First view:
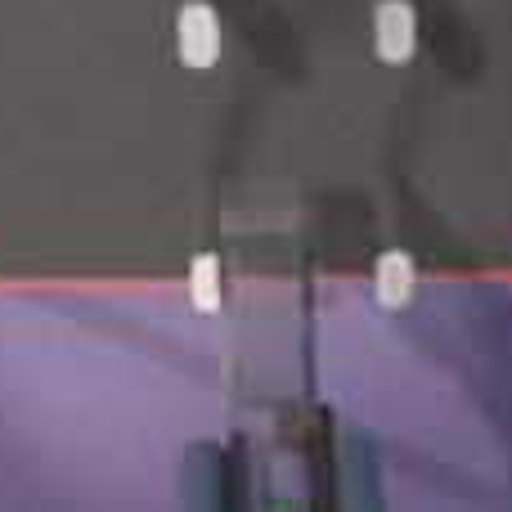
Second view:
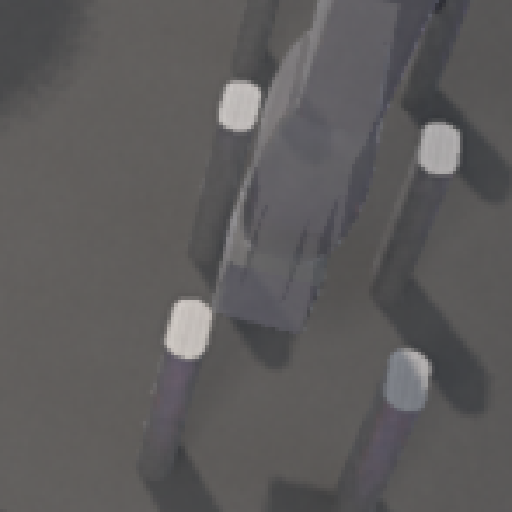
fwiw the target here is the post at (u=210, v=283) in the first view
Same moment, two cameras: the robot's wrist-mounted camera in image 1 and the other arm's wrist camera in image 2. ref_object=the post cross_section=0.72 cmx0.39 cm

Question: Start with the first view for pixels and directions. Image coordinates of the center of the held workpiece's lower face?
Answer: [261, 225]
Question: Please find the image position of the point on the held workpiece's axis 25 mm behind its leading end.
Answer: [268, 334]
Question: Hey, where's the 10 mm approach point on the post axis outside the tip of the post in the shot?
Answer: [206, 326]
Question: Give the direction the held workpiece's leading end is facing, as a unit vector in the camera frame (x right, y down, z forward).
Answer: [0.01, -0.34, 0.94]
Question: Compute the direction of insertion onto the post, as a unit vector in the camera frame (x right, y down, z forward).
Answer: [0.05, -0.34, 0.94]
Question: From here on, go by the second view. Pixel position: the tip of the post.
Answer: [189, 328]
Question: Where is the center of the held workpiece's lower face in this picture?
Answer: [265, 276]
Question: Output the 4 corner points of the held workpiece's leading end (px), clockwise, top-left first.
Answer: [231, 219], [319, 241], [301, 337], [210, 313]
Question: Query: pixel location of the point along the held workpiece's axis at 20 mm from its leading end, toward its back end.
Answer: [313, 150]
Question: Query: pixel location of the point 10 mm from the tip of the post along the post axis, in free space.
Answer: [204, 268]
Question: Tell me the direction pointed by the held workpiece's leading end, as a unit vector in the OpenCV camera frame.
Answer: [-0.03, 0.59, 0.81]
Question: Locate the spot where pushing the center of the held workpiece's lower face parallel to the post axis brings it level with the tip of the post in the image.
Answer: [264, 281]
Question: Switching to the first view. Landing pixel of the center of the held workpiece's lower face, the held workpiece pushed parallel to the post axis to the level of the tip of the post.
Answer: [261, 222]
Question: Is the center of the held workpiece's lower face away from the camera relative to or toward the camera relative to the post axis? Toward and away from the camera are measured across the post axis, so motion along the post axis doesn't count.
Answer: Toward
